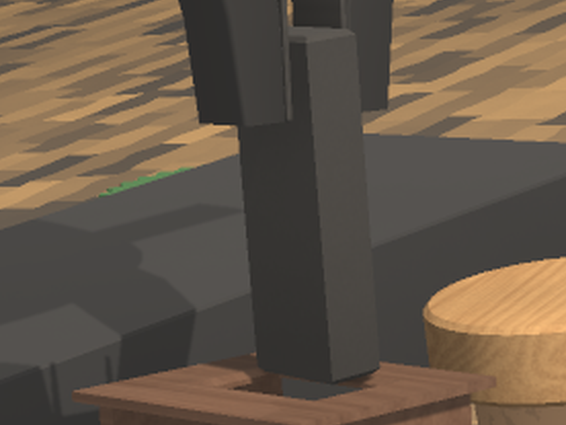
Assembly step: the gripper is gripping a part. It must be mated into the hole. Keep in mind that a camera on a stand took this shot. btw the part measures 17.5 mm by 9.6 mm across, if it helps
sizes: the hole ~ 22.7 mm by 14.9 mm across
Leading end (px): (318, 372)
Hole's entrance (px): (295, 381)
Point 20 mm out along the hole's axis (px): (289, 250)
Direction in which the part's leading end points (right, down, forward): [0.08, 0.96, 0.25]
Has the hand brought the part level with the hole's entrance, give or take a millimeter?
Yes
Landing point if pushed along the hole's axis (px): (318, 376)
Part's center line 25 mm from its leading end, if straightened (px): (311, 208)
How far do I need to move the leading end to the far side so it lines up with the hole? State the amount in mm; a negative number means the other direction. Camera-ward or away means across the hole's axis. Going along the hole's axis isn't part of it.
-4
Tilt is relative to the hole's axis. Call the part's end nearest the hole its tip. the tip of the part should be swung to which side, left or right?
left
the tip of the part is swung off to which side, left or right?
right
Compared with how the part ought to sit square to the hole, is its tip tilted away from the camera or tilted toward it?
Away from the camera
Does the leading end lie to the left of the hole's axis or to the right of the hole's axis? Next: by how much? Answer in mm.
4 mm right
